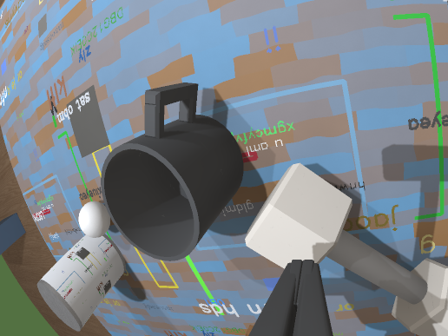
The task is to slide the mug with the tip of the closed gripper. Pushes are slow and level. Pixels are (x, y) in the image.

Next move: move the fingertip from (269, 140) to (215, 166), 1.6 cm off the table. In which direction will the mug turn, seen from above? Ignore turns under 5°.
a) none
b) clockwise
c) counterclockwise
b
